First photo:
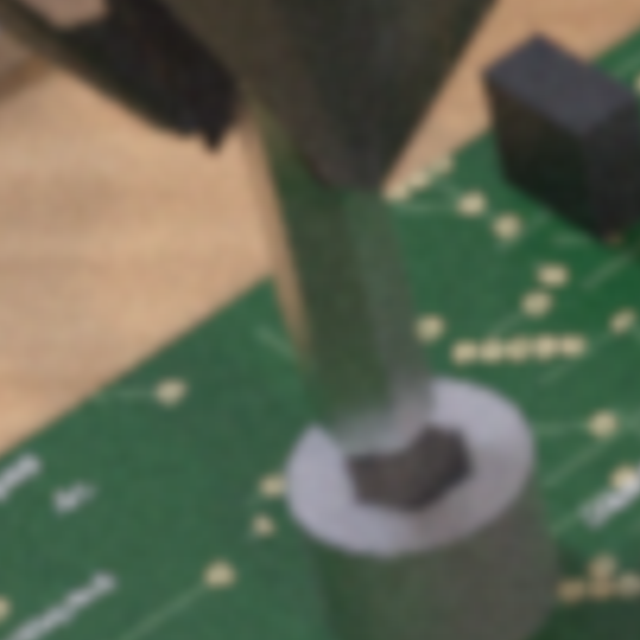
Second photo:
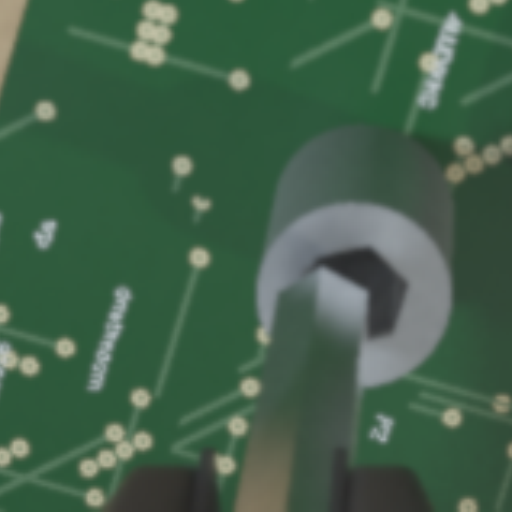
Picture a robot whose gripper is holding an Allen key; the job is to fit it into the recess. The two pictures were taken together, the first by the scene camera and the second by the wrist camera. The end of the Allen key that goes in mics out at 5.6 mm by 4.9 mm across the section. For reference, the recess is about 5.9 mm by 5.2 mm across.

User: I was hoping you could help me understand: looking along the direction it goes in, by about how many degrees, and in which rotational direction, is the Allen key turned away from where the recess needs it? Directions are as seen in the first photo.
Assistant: 17° counterclockwise
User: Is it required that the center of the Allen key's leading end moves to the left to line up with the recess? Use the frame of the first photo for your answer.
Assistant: no
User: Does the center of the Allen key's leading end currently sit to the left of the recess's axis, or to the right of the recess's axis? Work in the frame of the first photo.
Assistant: left
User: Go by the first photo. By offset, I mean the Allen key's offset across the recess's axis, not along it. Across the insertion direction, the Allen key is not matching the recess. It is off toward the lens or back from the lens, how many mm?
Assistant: Back from the lens, 1.3 mm.
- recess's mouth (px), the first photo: (409, 465)
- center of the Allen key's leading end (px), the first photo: (377, 419)
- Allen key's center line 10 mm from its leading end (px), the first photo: (334, 248)
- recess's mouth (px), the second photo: (354, 295)
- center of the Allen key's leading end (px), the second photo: (322, 312)
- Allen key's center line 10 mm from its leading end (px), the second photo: (302, 452)
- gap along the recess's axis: 1.9 mm
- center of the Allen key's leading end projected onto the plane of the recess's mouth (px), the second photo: (326, 289)
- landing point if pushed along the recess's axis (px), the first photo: (385, 450)
